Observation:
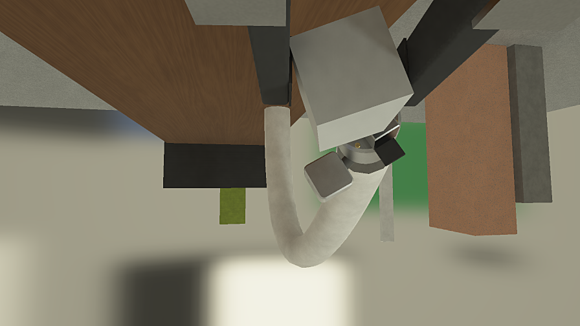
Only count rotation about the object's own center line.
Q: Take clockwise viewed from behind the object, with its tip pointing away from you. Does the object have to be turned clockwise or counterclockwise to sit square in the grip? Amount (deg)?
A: clockwise, 18°
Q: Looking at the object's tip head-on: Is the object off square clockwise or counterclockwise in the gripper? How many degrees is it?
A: clockwise, 18°
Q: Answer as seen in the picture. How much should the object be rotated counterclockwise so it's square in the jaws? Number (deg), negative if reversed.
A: -18
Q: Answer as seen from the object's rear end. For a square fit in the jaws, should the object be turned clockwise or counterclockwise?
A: clockwise
